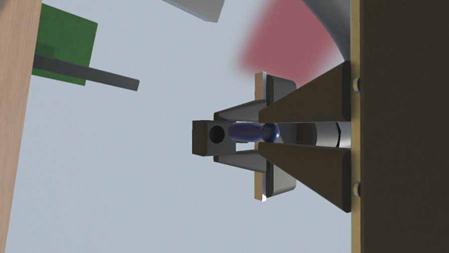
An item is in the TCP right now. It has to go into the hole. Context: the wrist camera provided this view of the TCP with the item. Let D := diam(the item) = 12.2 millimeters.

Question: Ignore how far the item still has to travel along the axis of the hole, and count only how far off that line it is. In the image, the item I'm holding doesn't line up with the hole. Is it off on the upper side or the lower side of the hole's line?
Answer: upper
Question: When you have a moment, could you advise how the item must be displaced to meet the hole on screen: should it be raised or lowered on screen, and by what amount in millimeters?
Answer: Lowered, 3 mm
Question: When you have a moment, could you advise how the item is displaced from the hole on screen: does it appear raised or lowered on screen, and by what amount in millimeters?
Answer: Raised, 3 mm
